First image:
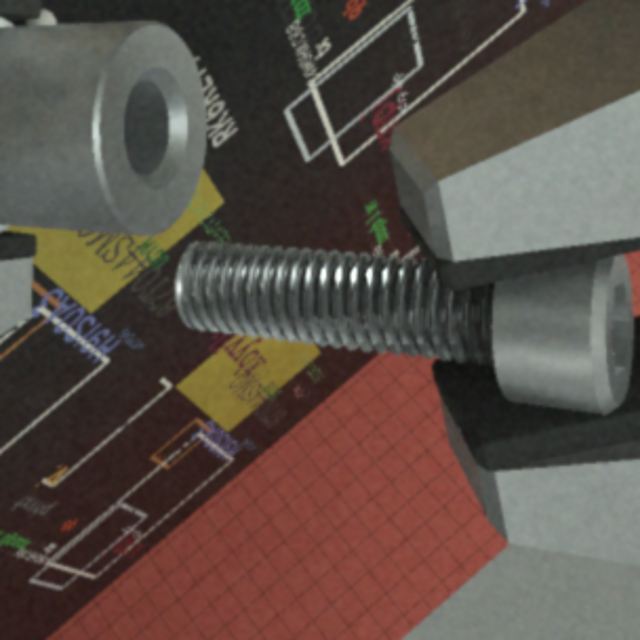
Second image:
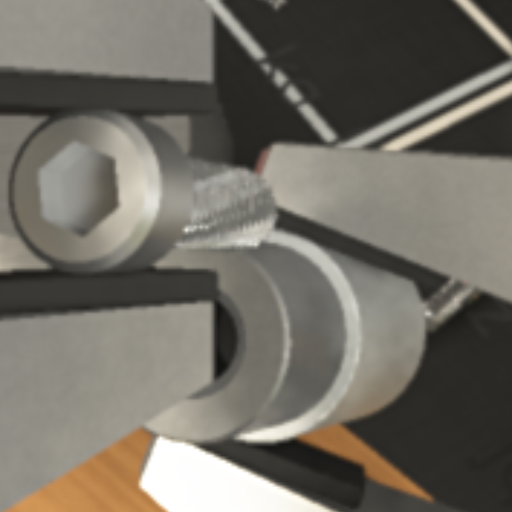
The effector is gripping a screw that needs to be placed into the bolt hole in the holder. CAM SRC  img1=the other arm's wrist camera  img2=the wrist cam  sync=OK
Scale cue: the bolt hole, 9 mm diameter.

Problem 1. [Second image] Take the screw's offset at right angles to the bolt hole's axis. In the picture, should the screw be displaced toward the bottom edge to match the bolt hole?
Yes
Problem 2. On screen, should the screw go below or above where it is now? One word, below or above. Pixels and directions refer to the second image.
below
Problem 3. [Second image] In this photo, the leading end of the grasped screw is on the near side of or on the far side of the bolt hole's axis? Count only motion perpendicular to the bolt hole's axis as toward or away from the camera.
near side
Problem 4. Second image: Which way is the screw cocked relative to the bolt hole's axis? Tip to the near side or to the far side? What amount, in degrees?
0.0°
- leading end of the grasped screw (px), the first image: [195, 284]
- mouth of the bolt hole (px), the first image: [157, 127]
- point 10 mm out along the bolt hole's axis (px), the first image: [253, 129]
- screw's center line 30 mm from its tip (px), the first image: [545, 319]
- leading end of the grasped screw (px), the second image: [238, 210]
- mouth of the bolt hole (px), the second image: [190, 339]
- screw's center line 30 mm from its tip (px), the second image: [107, 192]
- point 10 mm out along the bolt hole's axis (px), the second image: [150, 343]
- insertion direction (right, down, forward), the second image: [0.29, 0.13, 0.95]
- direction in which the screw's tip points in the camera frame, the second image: [0.29, 0.13, 0.95]
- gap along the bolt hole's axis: 5.2 mm
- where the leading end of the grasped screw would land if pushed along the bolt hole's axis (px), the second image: [256, 213]
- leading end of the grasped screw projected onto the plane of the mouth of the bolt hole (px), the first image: [146, 279]
